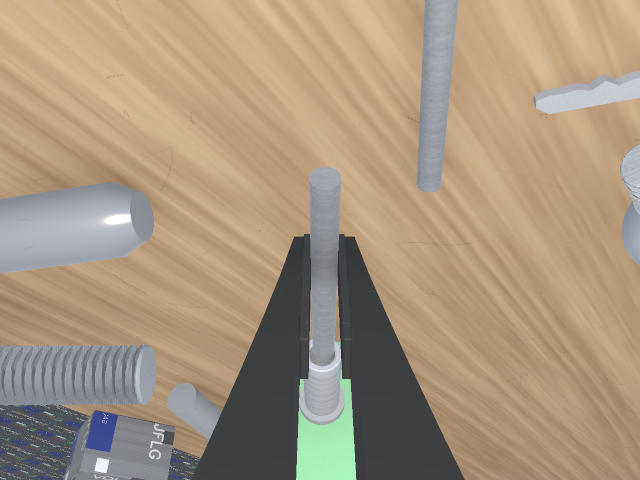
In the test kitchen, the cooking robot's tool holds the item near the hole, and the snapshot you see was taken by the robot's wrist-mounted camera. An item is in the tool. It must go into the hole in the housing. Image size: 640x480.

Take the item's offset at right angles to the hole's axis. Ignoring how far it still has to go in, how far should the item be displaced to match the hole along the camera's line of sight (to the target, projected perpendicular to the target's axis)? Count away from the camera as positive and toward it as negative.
+3 mm
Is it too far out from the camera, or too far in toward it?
Too far in toward the camera, 3 mm.
